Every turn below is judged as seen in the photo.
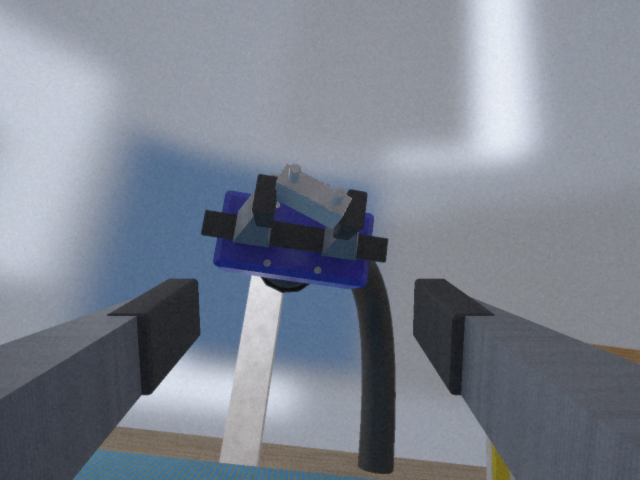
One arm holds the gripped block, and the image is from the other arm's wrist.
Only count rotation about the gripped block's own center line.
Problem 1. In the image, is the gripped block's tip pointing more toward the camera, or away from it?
Toward
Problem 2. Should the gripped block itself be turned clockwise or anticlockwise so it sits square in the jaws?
Anticlockwise
